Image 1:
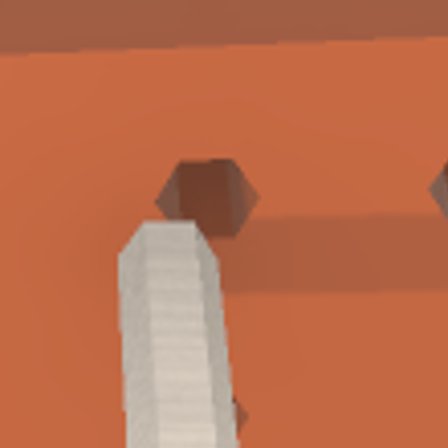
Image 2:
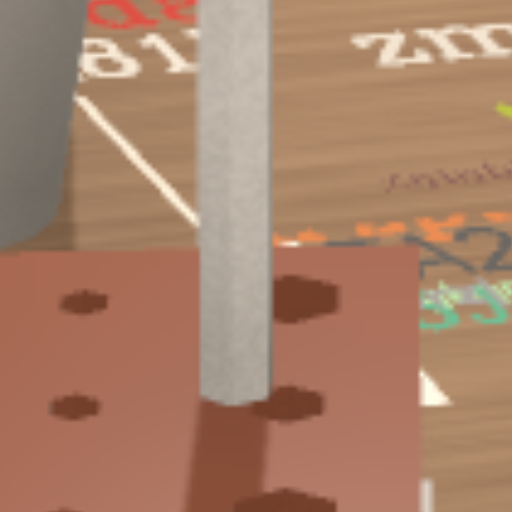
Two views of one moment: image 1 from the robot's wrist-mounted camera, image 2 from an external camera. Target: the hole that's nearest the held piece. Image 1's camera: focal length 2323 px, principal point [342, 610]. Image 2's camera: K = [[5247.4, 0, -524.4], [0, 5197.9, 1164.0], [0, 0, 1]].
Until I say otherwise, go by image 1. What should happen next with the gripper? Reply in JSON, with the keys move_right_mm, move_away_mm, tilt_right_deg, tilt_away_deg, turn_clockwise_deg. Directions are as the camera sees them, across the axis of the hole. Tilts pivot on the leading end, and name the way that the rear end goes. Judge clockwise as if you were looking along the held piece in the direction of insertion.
{"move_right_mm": 4.0, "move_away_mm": -5.6, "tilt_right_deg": 0, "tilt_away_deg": 0, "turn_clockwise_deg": -5}
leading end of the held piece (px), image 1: [167, 259]
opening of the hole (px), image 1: [207, 200]
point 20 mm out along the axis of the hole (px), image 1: [221, 331]
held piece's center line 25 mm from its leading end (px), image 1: [181, 429]
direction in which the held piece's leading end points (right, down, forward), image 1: [-0.10, -0.66, 0.74]
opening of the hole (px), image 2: [287, 404]
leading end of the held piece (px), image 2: [236, 388]
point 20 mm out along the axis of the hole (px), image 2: [287, 242]
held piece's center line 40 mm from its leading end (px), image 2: [235, 60]
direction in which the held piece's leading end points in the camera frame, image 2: [0.09, 0.81, 0.58]
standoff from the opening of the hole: 0.1 mm
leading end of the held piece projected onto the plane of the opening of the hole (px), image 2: [236, 389]
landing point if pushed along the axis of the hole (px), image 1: [167, 258]
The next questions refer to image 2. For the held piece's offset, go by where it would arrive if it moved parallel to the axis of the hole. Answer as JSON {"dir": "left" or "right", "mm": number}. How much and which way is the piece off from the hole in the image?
{"dir": "left", "mm": 5.7}
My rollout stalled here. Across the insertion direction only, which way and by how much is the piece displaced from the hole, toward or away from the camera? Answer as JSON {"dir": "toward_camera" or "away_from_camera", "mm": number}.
{"dir": "away_from_camera", "mm": 3.8}
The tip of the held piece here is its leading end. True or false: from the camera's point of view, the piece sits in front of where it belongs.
False
